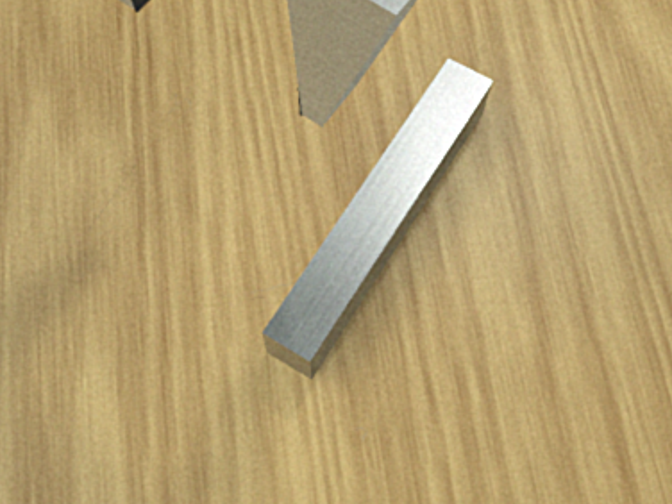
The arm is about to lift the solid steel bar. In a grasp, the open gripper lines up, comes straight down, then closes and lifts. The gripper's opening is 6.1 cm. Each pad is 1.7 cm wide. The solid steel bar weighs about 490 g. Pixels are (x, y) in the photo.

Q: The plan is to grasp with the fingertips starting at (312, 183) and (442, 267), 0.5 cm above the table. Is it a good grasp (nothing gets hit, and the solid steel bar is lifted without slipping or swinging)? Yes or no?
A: Yes
